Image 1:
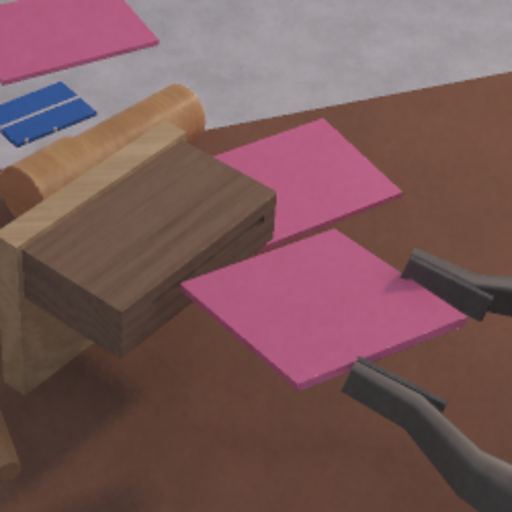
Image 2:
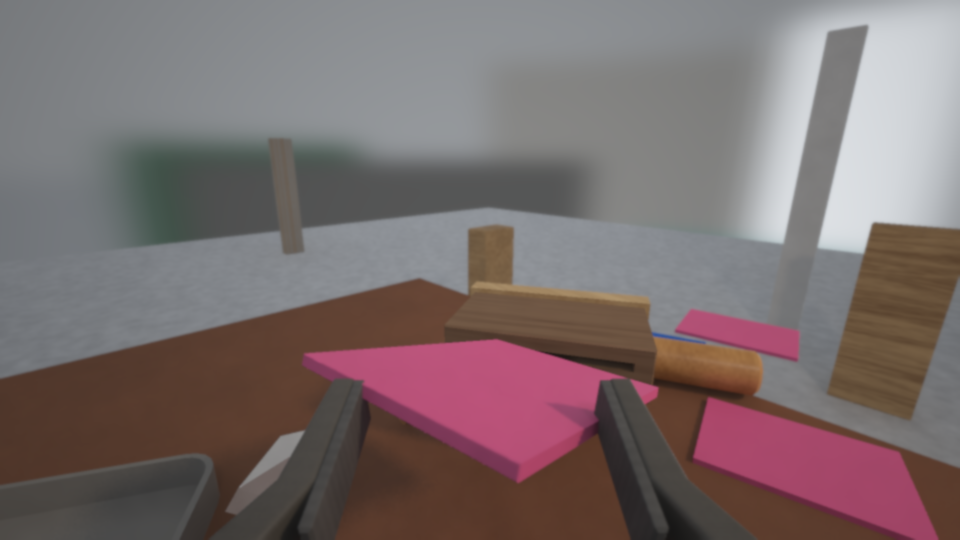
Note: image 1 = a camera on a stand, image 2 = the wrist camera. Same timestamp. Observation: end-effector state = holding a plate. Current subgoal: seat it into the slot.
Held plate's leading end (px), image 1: (259, 258)
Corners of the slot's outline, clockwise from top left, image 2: (477, 343), (635, 363), (634, 372), (477, 351)
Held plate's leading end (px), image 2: (566, 364)
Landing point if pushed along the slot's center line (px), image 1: (222, 237)
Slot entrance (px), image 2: (552, 357)
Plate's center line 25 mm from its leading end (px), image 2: (531, 371)
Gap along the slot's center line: 16 mm
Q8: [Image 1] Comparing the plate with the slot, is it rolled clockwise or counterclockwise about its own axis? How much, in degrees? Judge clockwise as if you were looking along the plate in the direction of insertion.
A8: 1.6° clockwise
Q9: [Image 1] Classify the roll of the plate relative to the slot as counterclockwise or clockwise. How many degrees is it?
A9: 1.6° clockwise
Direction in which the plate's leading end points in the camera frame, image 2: [0.60, 0.10, 0.79]
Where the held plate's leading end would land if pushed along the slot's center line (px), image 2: (570, 344)
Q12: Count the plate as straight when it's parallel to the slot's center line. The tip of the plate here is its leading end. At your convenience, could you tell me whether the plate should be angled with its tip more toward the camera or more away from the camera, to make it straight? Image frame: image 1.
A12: Toward
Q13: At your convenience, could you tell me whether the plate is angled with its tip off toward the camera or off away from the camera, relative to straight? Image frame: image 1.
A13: Away
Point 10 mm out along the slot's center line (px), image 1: (231, 273)
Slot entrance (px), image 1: (209, 260)
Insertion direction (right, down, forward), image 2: [0.28, -0.26, 0.93]
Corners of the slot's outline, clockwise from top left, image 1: (151, 302), (264, 214), (264, 222), (151, 310)
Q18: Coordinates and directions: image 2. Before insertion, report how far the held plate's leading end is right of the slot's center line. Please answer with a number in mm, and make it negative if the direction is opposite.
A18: 6
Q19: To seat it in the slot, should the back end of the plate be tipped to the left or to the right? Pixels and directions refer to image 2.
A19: right
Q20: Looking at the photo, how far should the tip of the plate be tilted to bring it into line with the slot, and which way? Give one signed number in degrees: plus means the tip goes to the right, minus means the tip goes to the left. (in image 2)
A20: -24.0°
